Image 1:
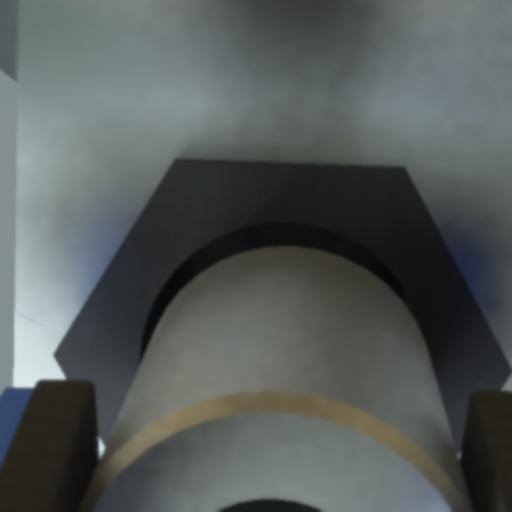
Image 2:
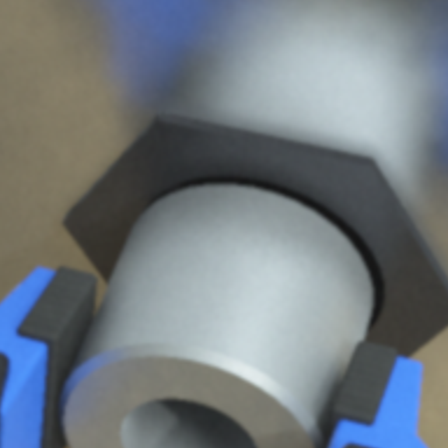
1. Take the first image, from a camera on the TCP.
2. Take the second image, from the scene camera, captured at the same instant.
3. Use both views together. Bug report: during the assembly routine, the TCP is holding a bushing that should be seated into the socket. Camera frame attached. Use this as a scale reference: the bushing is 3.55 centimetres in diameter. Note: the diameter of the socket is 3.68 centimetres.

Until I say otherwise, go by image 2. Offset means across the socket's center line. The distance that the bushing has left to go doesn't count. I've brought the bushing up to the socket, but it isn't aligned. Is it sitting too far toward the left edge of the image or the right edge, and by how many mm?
The left edge, 0.9 mm

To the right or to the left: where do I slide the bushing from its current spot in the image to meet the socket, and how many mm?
To the right, 0.9 mm

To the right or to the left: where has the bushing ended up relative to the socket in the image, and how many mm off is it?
To the left, 0.9 mm

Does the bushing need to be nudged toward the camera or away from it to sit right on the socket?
Away from it

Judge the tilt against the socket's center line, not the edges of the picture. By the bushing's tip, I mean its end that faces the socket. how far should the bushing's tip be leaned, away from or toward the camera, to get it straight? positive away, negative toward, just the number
-4°

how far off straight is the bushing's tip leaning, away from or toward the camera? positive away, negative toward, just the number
+4°

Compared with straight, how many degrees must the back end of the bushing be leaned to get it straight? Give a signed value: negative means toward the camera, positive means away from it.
+4°
